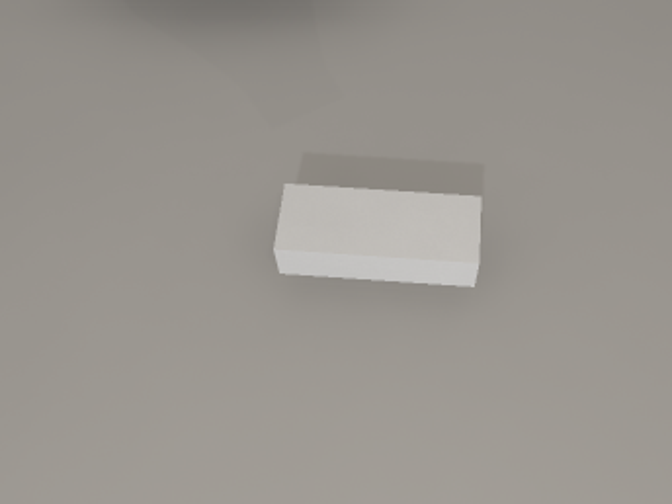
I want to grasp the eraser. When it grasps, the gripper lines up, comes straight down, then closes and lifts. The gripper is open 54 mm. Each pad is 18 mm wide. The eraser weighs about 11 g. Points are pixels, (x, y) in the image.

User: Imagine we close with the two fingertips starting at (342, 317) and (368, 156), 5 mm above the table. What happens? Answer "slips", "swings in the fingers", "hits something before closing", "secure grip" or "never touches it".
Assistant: secure grip
